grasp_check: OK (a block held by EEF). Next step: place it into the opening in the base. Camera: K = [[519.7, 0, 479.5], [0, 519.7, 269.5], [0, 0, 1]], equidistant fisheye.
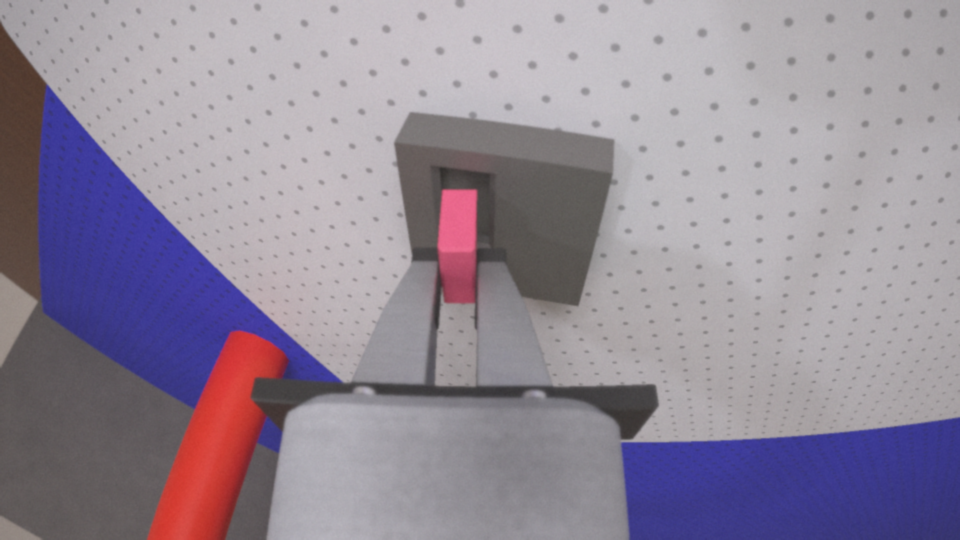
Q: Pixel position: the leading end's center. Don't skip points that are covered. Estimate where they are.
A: x=461, y=218
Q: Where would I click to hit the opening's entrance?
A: x=464, y=212
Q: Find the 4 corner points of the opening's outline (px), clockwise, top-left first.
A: x=437, y=171, x=488, y=178, x=487, y=248, x=443, y=241
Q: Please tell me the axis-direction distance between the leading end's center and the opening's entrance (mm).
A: 3.4 mm
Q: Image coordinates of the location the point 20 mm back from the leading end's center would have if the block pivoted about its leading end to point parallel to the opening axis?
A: x=443, y=272
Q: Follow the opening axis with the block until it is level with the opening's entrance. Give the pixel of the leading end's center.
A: x=463, y=210
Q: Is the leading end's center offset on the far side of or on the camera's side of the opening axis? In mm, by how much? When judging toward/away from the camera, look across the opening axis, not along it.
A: Camera's side, 0.8 mm
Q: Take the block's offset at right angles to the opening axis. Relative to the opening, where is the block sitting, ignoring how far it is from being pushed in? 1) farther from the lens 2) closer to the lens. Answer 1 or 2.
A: 2
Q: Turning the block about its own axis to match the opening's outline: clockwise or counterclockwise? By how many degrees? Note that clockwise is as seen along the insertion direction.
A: 0.0 degrees
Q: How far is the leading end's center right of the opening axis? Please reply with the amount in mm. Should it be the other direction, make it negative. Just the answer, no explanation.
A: -0.3
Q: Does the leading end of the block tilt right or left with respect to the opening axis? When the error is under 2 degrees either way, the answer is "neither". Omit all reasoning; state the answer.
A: Left
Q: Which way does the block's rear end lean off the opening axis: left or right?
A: Right
